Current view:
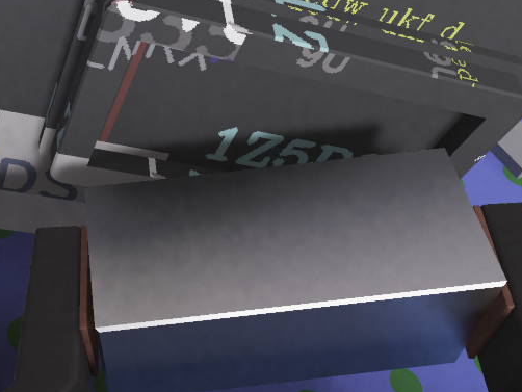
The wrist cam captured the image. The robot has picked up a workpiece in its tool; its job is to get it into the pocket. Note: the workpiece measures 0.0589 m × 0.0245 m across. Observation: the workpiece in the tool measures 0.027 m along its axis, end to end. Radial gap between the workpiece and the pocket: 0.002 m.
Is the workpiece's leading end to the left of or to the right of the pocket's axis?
left
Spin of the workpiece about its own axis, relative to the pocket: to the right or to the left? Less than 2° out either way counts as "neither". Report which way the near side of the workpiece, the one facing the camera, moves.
left
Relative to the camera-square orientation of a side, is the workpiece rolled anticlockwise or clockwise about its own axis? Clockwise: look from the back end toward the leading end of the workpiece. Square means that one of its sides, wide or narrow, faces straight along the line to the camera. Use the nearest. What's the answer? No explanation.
clockwise
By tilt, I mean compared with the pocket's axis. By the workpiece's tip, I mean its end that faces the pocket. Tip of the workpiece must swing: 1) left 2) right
2
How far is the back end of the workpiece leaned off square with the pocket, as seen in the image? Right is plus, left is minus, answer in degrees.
2.5°
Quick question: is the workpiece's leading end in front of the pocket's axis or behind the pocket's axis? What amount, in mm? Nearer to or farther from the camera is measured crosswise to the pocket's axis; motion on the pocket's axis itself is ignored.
7 mm behind
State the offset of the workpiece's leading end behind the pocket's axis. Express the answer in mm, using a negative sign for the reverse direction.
7
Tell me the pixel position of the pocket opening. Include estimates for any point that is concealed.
[283, 142]
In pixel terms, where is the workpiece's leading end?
[258, 212]
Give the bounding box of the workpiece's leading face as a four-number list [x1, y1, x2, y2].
[87, 148, 439, 269]
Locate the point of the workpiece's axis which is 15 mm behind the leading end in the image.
[276, 283]
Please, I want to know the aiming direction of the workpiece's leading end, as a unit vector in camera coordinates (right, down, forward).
[-0.10, -0.81, 0.58]
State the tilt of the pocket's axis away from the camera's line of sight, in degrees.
49.0
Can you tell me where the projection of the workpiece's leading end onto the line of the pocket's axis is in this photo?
[292, 180]
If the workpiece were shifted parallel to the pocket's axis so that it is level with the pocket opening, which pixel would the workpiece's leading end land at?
[251, 175]
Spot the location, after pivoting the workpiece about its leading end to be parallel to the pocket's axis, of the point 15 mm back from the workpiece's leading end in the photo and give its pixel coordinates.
[272, 285]
